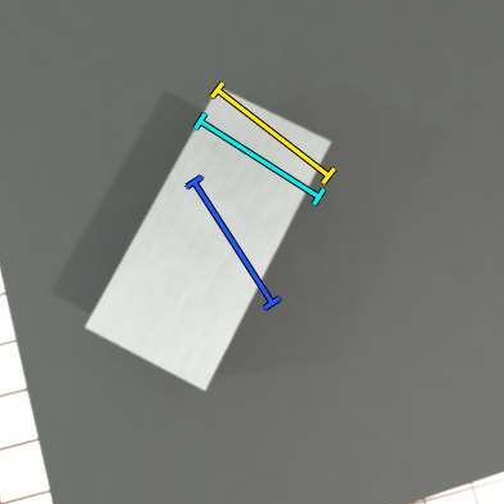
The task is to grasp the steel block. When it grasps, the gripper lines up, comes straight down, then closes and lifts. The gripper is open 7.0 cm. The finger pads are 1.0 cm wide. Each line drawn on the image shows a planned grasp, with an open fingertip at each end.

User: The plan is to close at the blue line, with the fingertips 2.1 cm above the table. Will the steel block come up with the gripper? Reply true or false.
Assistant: false
